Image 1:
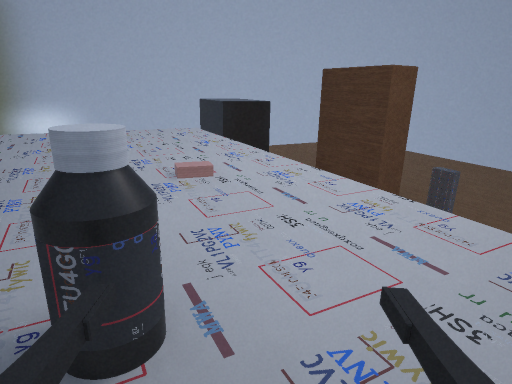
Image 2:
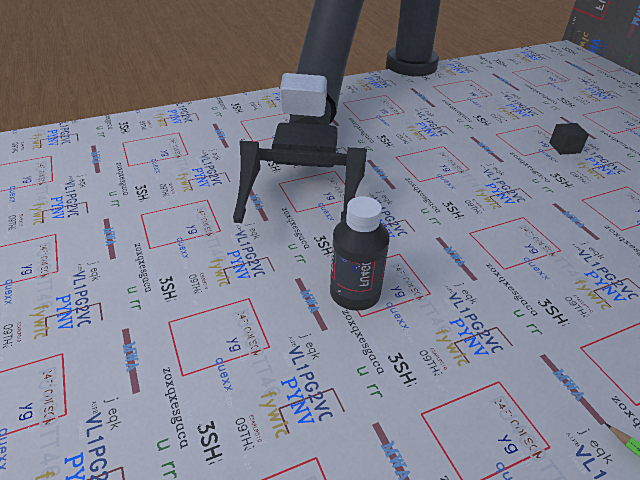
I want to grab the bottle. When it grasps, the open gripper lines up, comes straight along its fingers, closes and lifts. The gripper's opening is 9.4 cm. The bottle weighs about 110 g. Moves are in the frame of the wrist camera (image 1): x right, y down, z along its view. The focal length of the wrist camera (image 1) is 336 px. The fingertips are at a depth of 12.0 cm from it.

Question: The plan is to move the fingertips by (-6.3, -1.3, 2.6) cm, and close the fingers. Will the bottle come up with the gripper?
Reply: Yes

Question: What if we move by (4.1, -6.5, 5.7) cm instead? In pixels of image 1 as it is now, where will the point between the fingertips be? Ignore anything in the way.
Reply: (328, 137)

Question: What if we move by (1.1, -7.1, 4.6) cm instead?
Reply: (273, 120)
